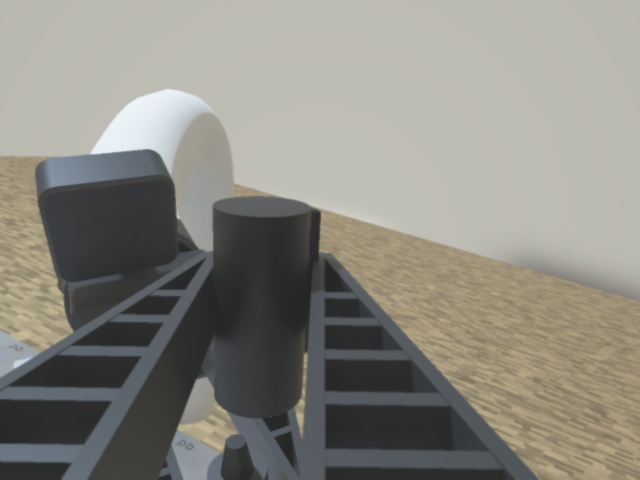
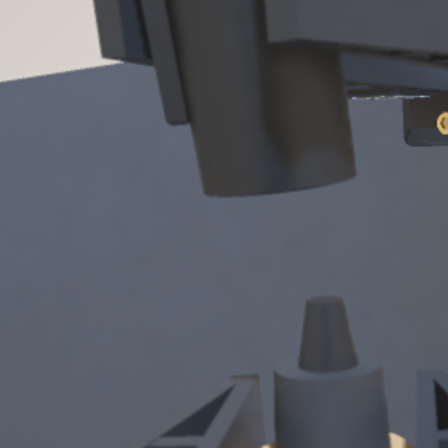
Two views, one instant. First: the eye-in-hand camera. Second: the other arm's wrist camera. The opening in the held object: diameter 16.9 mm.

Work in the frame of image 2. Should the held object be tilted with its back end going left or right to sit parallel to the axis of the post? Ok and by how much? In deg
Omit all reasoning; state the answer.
Right, 5 deg
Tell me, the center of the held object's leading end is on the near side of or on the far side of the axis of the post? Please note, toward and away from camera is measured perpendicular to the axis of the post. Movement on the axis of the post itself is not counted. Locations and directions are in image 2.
Far side
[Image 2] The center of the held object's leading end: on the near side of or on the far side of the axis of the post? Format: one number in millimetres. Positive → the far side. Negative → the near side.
4
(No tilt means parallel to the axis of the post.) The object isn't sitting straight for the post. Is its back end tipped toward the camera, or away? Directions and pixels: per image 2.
Toward
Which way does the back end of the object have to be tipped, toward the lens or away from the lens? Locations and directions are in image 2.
Away from the lens
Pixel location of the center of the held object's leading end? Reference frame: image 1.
[258, 392]
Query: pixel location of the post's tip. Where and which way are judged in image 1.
[235, 441]
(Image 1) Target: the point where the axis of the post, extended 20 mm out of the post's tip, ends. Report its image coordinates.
[230, 366]
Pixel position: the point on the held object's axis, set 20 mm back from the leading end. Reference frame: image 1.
[260, 306]
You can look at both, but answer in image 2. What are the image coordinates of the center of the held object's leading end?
[281, 184]
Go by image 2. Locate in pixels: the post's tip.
[324, 299]
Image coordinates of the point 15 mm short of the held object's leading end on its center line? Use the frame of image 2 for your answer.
[260, 53]
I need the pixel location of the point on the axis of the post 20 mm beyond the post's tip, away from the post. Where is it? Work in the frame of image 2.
[314, 131]
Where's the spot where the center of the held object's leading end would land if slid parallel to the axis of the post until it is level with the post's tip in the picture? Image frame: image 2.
[289, 295]
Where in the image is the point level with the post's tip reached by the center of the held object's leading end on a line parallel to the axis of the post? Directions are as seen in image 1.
[260, 443]
